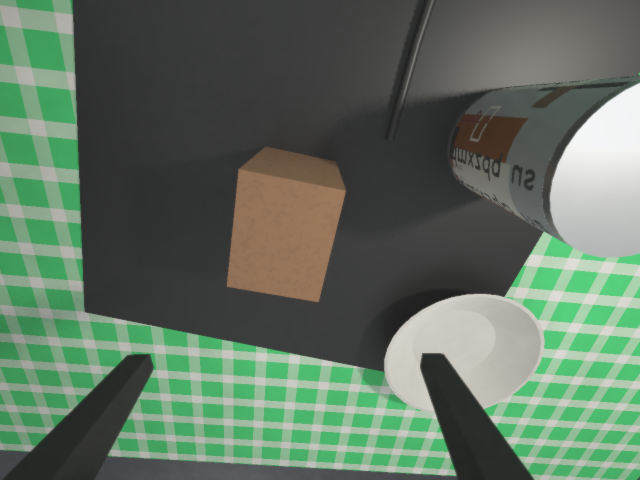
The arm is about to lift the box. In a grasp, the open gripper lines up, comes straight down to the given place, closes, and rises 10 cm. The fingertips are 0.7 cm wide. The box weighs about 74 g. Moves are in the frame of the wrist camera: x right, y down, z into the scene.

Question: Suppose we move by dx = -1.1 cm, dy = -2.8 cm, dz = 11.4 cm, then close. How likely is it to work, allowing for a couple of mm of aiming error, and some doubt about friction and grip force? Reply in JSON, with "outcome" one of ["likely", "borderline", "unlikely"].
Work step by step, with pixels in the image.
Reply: Open fingertips: (223, 257) and (352, 257)
Their height above the table: 3.9 cm
Way in: clear.
The fingers overlap it by 4.6 cm from their tips.
Width at the pads: 5.3 cm
Once gripped, the pads press on it about 5° from head-on.
Weight: about 74 g
Center of mass: (289, 215), 3.2 cm horizontally from the middle of where it's gripped
The pads can hold that.
Answer: {"outcome": "likely"}

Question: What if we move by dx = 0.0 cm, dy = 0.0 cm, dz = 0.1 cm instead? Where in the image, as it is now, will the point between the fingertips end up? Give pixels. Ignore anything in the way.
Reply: (287, 359)

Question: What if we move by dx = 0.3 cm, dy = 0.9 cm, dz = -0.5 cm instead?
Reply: (293, 393)
